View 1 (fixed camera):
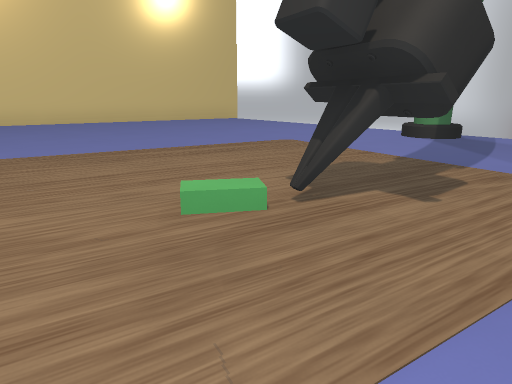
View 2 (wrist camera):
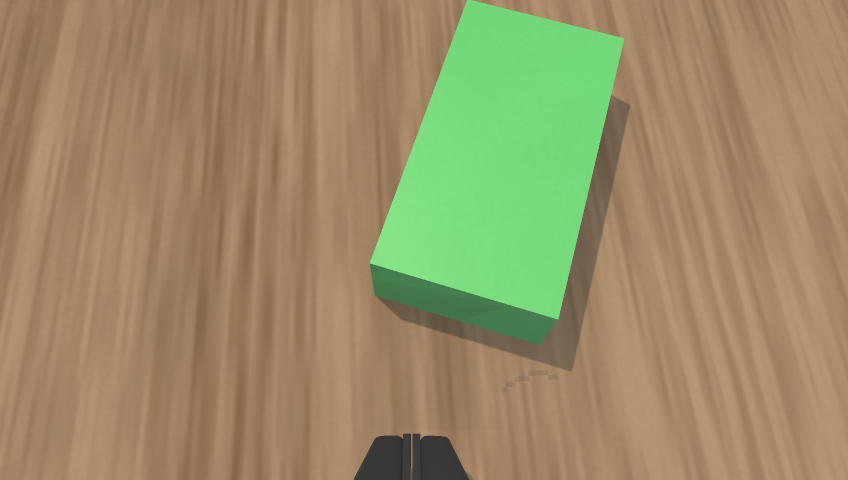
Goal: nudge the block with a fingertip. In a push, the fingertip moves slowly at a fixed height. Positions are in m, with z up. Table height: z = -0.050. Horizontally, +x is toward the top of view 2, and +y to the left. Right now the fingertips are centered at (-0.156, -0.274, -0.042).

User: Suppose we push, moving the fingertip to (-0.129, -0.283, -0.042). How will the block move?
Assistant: It slides along with almost no turn.

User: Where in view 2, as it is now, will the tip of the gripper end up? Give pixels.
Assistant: (479, 239)

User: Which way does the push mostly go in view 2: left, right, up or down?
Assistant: up

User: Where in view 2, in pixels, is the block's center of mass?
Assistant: (501, 164)

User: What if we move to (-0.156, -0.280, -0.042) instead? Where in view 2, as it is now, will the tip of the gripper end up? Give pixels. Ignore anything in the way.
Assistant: (463, 448)

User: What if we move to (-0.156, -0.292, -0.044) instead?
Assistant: (562, 450)
